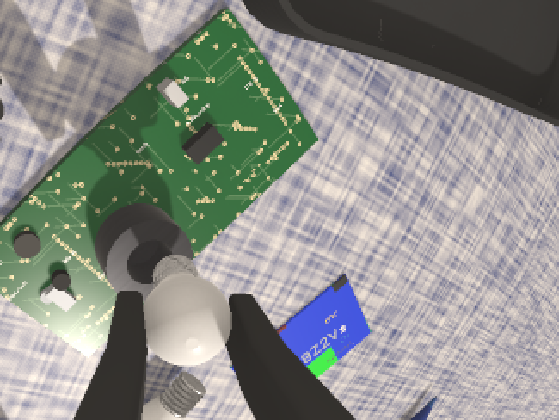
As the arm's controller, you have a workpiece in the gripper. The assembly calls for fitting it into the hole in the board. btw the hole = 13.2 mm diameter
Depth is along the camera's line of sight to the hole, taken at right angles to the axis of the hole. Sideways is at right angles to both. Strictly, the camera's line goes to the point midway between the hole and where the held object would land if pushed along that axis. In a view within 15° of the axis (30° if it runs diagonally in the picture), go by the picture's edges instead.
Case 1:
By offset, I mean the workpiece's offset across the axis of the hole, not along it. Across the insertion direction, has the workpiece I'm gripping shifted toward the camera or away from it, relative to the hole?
It has shifted away from the camera.
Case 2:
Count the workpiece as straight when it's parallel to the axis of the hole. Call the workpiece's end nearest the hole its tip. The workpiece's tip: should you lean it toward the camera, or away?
toward
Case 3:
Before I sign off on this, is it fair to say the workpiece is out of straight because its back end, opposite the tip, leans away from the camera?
No
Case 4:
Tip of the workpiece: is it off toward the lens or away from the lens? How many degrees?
Away from the lens, 13°
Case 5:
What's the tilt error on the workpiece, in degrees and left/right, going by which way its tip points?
10° right
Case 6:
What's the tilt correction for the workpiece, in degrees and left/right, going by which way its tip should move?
10° left
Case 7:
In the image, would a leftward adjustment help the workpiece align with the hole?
Yes
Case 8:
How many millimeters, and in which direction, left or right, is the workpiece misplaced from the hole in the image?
3 mm, right
